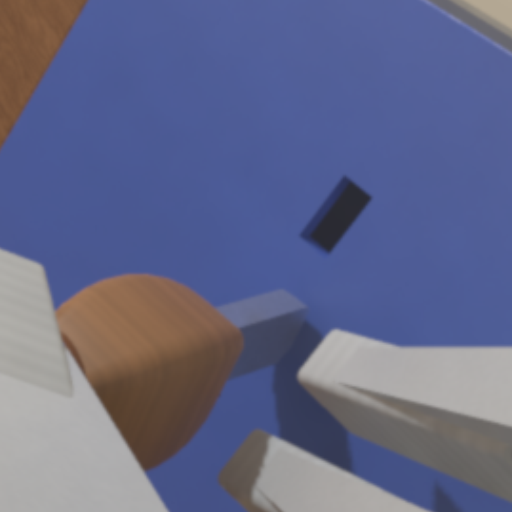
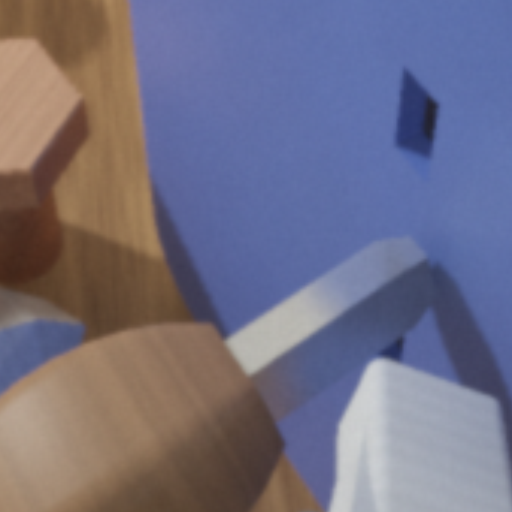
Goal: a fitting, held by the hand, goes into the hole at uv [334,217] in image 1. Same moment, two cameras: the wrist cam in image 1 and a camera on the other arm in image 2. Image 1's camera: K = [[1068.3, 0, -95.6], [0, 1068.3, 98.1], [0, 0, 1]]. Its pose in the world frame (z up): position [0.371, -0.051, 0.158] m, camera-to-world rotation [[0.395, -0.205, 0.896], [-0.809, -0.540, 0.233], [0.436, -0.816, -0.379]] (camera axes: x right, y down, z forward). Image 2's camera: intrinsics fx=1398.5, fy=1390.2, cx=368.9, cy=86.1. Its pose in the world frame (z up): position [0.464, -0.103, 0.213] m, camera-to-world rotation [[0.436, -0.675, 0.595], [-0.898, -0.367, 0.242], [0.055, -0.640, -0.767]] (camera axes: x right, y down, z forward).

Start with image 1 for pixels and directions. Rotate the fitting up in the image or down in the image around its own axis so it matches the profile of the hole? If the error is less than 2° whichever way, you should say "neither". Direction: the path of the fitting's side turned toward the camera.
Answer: Down

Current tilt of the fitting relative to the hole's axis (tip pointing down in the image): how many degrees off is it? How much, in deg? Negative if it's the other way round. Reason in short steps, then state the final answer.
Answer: Tip at x=292, y=322
30 mm back along its center line: x=163, y=363
If it were straight, that would be at x=183, y=333
The difference has a component of 30.8 px down in the image
At about 7.36 px/mm, that's 30.8 / 7.36 = 4.2 mm
Its tail end leans asin(4.2 / 30) = 8° that way, so its tip points up in the image
Answer: -8

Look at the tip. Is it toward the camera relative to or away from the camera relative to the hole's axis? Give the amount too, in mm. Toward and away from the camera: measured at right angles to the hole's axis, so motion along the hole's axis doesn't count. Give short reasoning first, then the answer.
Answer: Image 1: tip at x=292, y=322, hole at x=334, y=217
Image 2: tip at x=423, y=266, hole at x=415, y=126
Let g be the gap along the axis, d the offset away from image 1's camera, and s the offset downward in image 1
s ≈ 15.9 mm
In image 1 it looks 6.3 mm out along the axis: 0.44 g + 0.89 d - 0.09 s = 6.3
In image 2 it looks 5.9 mm out along the axis: 0.91 g + 0.4 d + 0.11 s = 5.9
Solving: g = 0.9 mm, d = 8.2 mm
Answer: Away, 8.2 mm

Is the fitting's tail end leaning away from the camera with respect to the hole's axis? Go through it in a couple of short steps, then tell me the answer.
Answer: Tip at x=292, y=322
30 mm back along its center line: x=163, y=363
If it were straight, that would be at x=183, y=333
The difference has a component of 24.5 px away from the camera
At about 6.1 px/mm, that's 24.5 / 6.1 = 4.0 mm
Its tail end leans asin(4.0 / 30) = 8° that way, so its tip points toward the camera
Answer: Yes
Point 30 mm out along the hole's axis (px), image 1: x=229, y=213
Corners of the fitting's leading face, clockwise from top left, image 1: x=294, y=296, x=310, y=309, x=290, y=348, x=274, y=334
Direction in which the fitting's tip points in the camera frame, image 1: [0.81, -0.07, 0.58]
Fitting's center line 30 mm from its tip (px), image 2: x=172, y=436
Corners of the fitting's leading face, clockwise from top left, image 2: x=409, y=235, x=427, y=257, x=437, y=295, x=419, y=274
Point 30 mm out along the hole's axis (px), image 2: x=132, y=270
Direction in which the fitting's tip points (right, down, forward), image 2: [0.82, -0.52, 0.24]
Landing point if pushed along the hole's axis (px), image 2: x=430, y=262
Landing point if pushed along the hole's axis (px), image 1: x=295, y=322
